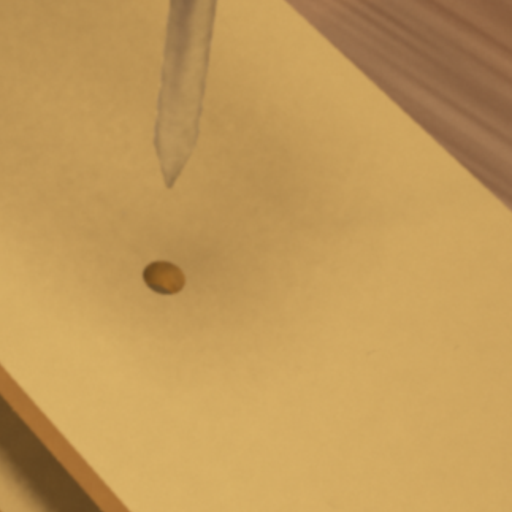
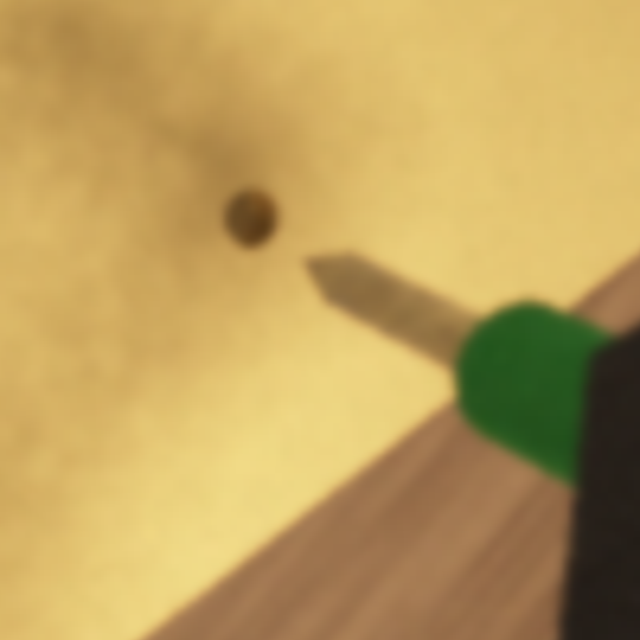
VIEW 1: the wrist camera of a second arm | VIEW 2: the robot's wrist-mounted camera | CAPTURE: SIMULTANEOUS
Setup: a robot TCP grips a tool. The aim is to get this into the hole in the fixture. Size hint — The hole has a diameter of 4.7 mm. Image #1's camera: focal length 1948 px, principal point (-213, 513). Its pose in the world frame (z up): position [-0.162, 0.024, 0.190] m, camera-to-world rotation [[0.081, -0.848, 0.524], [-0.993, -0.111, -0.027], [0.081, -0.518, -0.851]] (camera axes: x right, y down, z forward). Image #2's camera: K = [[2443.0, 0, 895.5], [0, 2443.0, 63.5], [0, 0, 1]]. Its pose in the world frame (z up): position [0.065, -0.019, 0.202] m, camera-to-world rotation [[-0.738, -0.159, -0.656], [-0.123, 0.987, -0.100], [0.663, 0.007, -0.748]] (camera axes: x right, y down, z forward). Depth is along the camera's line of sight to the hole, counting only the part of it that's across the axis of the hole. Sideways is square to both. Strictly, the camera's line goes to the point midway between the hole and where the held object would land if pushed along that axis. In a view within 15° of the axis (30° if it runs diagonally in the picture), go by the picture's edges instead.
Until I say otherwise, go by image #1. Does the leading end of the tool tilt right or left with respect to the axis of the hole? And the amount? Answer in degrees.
9° right
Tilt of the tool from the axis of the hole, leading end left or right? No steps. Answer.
right
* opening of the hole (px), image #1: (164, 277)
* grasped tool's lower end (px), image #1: (169, 186)
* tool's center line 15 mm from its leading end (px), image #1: (183, 78)
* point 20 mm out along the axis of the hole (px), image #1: (213, 153)
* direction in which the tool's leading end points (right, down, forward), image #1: [0.07, 0.56, 0.82]
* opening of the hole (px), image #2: (251, 219)
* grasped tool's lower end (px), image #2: (307, 260)
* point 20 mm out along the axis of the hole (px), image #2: (380, 234)
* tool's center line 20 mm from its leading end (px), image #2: (431, 325)
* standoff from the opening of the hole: 13 mm
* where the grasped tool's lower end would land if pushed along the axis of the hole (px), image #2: (228, 249)
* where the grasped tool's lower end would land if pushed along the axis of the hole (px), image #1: (140, 263)
